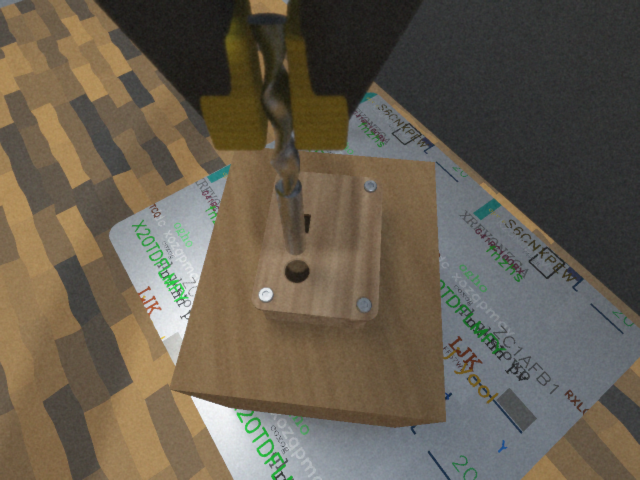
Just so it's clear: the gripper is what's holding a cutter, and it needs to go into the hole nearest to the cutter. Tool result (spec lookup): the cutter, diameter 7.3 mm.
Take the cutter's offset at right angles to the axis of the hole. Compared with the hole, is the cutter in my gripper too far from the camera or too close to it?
It's too far from the camera.
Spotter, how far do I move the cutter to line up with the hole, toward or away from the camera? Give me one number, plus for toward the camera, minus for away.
+1.7 mm
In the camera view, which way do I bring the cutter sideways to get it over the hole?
To the left
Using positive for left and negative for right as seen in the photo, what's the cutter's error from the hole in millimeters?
-0.8 mm
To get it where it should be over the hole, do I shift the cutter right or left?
left
